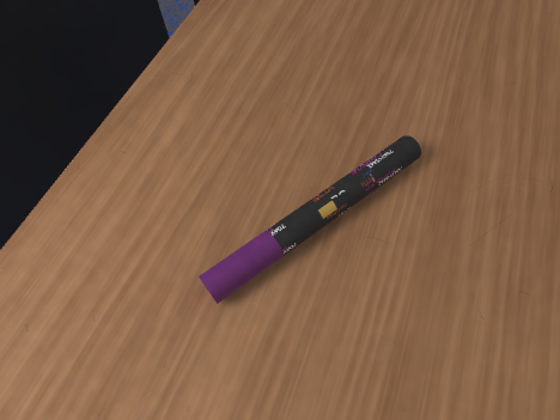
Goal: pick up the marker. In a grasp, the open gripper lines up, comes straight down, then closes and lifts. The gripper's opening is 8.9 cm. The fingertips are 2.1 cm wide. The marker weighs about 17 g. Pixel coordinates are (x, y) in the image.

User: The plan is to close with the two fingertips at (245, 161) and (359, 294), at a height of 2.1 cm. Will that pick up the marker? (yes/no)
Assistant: no
